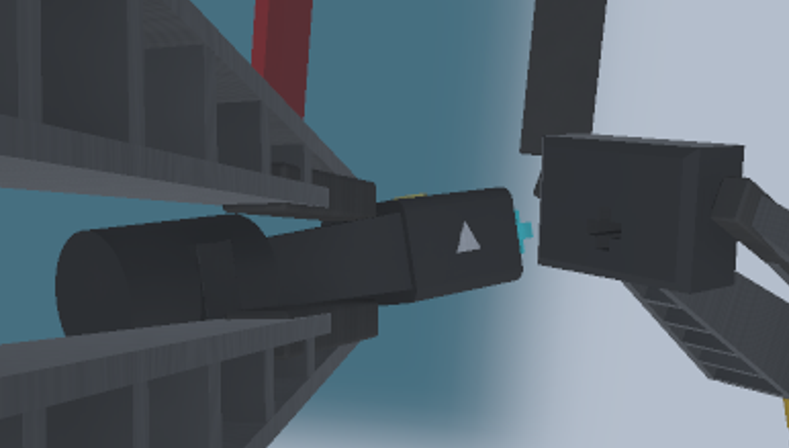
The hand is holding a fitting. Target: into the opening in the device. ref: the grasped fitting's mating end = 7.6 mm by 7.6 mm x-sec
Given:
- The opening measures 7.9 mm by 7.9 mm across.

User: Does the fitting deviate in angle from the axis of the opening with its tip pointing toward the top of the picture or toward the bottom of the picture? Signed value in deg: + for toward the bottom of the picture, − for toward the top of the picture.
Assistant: -1.6
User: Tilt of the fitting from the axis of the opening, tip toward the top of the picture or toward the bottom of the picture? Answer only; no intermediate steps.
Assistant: up
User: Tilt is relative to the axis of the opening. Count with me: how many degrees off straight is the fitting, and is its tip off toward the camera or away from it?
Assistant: 2.4 degrees, away from the camera.
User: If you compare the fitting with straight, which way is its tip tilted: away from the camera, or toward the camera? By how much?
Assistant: Away from the camera, 2.4 degrees
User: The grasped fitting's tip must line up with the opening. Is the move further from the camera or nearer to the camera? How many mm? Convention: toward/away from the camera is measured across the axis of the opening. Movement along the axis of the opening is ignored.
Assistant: nearer, 2.8 mm
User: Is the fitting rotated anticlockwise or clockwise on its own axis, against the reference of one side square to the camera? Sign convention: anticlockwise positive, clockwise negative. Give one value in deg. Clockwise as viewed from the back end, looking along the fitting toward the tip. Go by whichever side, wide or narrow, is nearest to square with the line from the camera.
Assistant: -0.9
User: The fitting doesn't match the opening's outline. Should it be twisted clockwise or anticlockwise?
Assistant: clockwise
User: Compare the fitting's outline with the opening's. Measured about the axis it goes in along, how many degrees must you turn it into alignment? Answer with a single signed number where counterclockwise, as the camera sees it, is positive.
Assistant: -13.3 degrees
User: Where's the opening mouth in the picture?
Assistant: [603, 228]
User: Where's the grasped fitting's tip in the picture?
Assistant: [515, 231]
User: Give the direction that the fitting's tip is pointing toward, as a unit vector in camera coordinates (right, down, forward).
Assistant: [0.72, -0.11, 0.69]
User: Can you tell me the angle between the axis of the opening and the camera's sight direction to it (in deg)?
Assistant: 37.8°
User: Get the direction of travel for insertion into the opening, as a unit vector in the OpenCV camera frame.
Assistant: [0.75, -0.09, 0.65]
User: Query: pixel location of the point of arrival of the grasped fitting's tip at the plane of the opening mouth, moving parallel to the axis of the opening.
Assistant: [590, 222]
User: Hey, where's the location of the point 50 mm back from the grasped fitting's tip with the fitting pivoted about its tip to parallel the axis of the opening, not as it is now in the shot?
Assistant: [279, 260]
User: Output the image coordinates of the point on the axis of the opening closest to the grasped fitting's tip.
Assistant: [528, 238]
